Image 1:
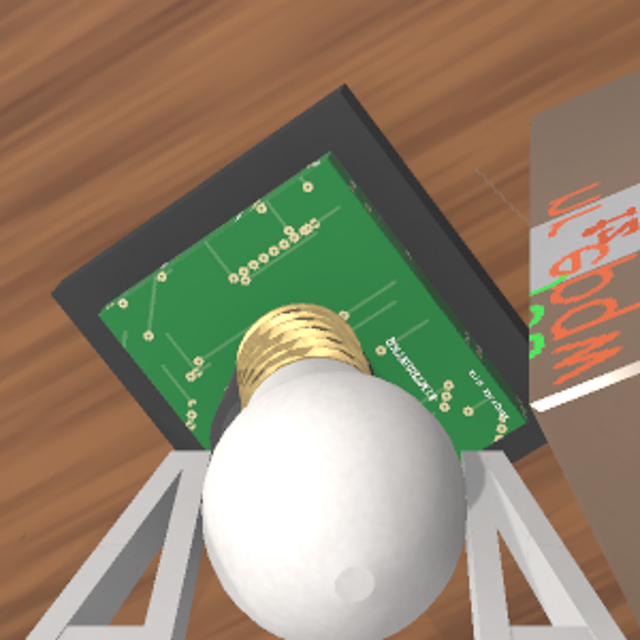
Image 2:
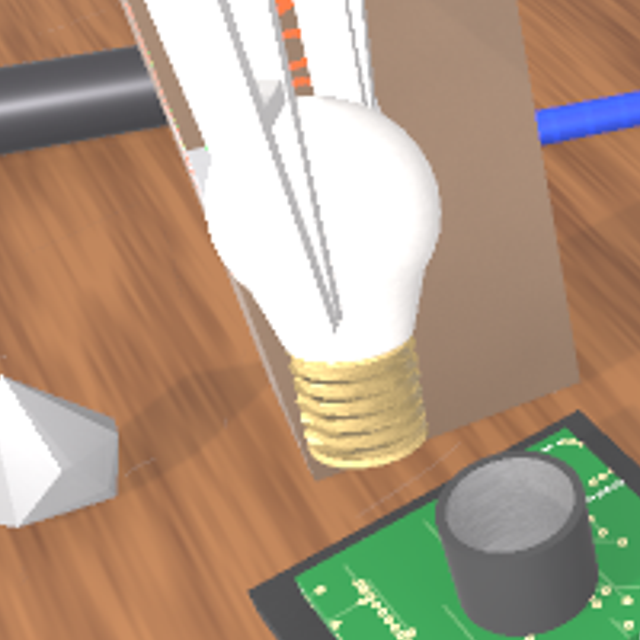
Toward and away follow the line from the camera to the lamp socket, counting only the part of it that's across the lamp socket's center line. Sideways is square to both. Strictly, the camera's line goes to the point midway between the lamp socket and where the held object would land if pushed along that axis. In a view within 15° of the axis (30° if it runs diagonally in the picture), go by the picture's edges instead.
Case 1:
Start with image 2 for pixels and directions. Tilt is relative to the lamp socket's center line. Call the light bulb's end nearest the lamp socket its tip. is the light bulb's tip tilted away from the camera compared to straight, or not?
no

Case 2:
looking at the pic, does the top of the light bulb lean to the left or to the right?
right

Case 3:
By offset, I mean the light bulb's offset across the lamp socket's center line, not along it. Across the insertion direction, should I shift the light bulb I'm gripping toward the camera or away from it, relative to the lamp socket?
I should shift it toward the camera.

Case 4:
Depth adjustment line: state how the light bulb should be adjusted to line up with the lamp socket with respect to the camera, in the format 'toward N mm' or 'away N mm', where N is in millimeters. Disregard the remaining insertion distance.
toward 8 mm

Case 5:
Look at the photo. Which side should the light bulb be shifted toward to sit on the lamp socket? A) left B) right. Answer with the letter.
B
